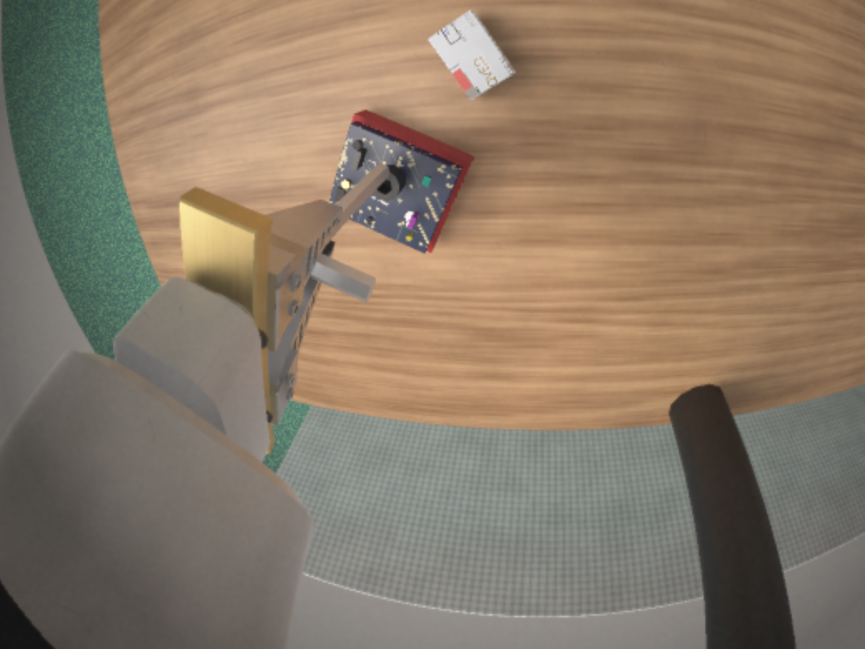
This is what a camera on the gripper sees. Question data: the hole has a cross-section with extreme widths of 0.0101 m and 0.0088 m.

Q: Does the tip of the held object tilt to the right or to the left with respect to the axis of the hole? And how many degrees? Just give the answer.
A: Right, 2°
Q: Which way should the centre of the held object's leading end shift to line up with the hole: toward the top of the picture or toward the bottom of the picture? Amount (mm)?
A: Down, 9.3 mm
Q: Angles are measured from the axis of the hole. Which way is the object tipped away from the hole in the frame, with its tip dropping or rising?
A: rising
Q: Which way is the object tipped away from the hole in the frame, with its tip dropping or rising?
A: rising
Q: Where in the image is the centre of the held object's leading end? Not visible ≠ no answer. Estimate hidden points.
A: [382, 170]
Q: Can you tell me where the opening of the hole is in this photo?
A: [383, 186]
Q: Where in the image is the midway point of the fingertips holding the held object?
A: [327, 227]
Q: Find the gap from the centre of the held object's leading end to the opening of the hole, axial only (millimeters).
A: 2.4 mm
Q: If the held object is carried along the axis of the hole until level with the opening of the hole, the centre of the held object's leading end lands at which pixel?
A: [384, 169]
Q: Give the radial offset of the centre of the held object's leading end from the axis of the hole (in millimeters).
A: 9.3 mm
